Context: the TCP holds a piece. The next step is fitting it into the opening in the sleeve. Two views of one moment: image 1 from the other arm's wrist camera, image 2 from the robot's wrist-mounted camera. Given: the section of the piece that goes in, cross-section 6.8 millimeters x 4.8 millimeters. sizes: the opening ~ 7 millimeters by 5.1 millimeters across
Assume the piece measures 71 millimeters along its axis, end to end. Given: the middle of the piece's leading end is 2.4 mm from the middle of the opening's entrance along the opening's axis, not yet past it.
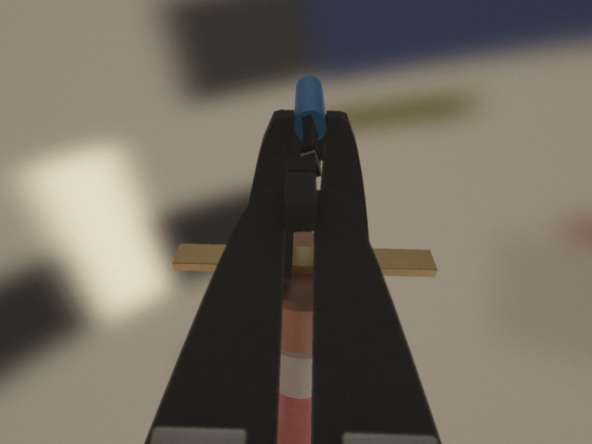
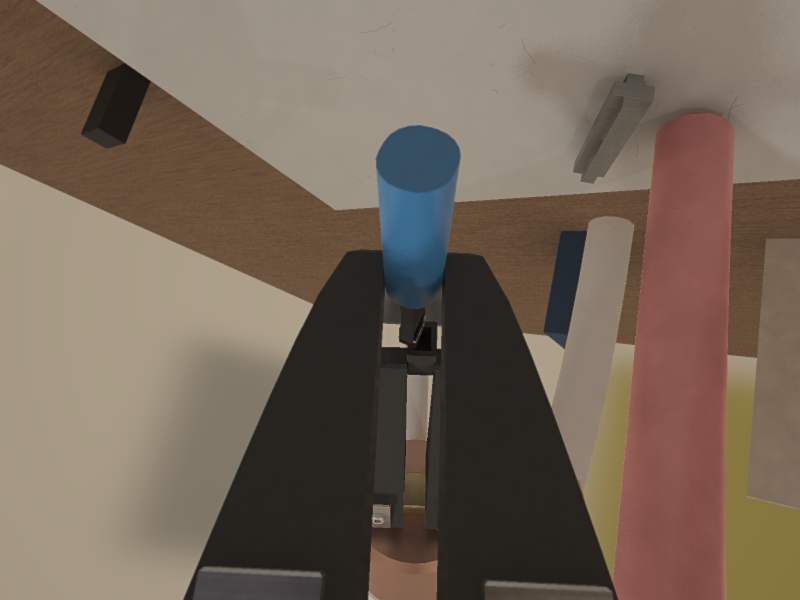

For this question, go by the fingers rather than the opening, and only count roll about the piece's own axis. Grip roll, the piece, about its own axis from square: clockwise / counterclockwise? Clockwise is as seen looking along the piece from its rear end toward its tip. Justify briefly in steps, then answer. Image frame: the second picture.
Across its tip, its midline runs from (404, 332) to (419, 338)
Square in the fingers, that would run from (403, 334) to (420, 335)
So it's rolled about 21° clockwise
So: clockwise

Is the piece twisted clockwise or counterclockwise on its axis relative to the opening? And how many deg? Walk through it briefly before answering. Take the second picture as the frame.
Across its tip, its midline runs from (404, 332) to (419, 338)
Matched to the opening, that would run from (403, 334) to (420, 335)
So it's rolled about 21° clockwise
So: clockwise, 21°

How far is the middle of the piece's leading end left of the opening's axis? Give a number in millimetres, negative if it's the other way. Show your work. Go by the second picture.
Tip at (411, 335), opening at (422, 338)
Gap along the axis ≈ 2.4 mm
Pushed straight in, it lands at (411, 337)
Its miss has a component of 10.7 px left
Scale that way ≈ 3.52 px/mm
Offset = 10.7 / 3.52 = 3.0 mm
So: 3.0

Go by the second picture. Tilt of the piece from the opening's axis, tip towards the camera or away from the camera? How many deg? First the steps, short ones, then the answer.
Tip at (411, 335)
50 mm back along its center line: (415, 235)
If it were straight, that would be at (413, 251)
The difference has a component of 17.0 px away from the camera
At about 4.72 px/mm, that's 17.0 / 4.72 = 3.6 mm
Its rear end leans asin(3.6 / 50) = 4° that way, so its tip points towards the camera
So: towards, 4°
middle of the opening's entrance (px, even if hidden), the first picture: (301, 173)
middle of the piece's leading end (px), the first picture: (311, 169)
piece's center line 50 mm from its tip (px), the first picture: (309, 107)
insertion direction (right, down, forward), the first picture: [-0.02, 0.58, -0.81]
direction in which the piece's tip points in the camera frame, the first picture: [-0.02, 0.64, -0.77]
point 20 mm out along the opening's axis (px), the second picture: (424, 313)
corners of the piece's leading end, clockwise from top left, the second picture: (408, 321), (424, 328), (415, 348), (399, 342)
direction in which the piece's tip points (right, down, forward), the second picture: [0.01, 0.44, 0.90]
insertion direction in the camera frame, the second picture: [0.02, 0.38, 0.93]
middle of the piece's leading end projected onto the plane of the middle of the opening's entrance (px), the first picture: (311, 173)

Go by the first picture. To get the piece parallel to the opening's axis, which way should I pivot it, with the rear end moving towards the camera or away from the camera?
away

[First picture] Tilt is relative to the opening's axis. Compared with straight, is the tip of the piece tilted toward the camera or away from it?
The tip is tilted 4° away from the camera.
